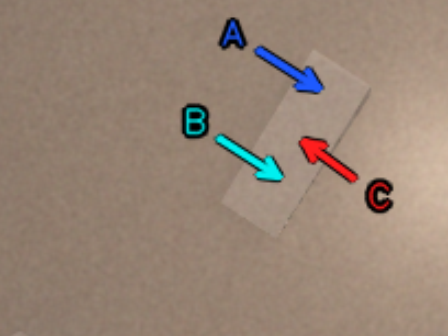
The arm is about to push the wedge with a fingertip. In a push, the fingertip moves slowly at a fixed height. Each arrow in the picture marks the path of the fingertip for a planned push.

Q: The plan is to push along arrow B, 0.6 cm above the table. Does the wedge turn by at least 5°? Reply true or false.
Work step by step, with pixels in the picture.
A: The push goes from (219, 138) to (278, 176).
In the picture, it goes mostly right.
The center of mass is at (308, 126).
The push's line passes below the center of mass.
Pushing right, below the center of mass, turns it counterclockwise.
Answer: true
